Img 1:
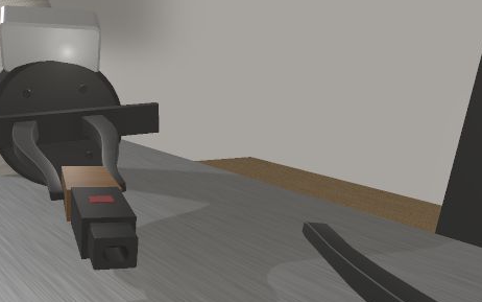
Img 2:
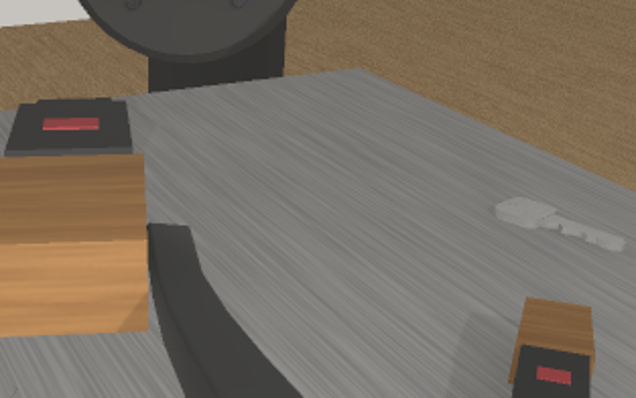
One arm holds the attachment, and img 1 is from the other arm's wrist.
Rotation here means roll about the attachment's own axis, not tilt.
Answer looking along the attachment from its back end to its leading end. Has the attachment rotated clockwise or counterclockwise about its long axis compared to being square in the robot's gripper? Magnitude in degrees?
6.2° counterclockwise
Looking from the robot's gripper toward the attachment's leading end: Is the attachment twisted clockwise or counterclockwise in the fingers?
Counterclockwise
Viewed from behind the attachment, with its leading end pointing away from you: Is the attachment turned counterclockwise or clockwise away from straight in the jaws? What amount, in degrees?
6.2° counterclockwise
